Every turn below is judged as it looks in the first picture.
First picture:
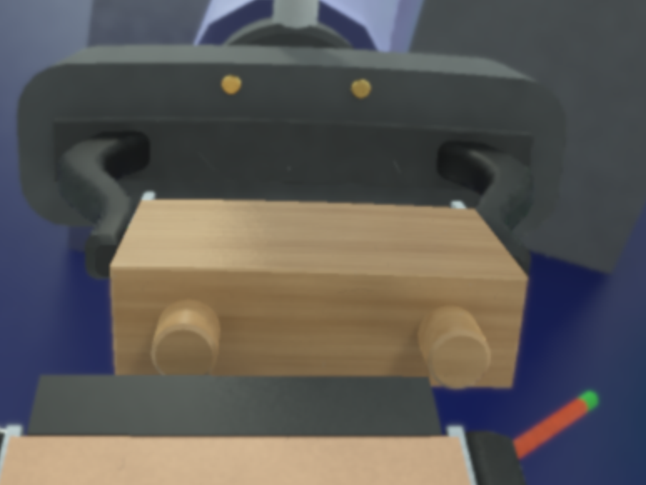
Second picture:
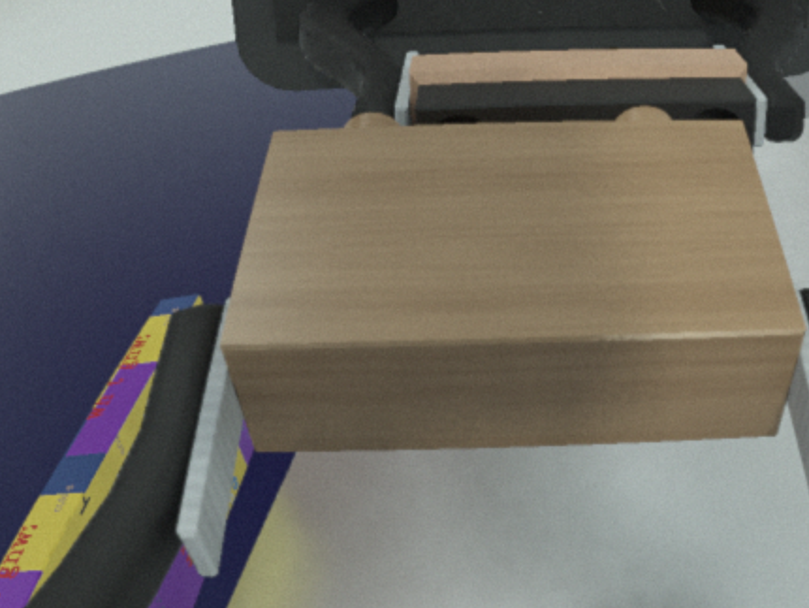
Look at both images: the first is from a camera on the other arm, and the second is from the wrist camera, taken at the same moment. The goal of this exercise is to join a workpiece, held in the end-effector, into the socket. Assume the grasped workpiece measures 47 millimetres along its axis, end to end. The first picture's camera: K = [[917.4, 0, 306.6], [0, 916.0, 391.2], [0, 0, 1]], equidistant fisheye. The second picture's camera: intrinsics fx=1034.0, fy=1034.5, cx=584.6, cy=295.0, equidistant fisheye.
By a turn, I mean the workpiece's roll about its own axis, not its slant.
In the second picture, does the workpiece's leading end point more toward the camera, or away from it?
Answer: away
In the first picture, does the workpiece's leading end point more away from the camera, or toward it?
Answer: toward
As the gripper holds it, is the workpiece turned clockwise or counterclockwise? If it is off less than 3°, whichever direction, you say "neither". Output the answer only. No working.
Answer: neither
